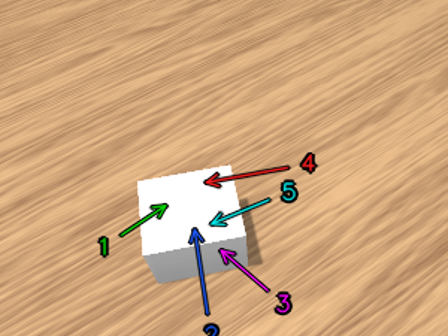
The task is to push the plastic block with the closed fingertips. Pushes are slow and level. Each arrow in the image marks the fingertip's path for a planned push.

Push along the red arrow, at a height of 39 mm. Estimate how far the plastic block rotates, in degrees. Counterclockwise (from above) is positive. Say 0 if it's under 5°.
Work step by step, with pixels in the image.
The push goes from [287, 167] to [206, 182].
In the image, it goes mostly left.
The center of mass is at [194, 224]. Projected to the push's height, it's at [190, 211].
The push's line passes above the center of mass.
Pushing left, above the center of mass, turns it counterclockwise.
Answer: 21
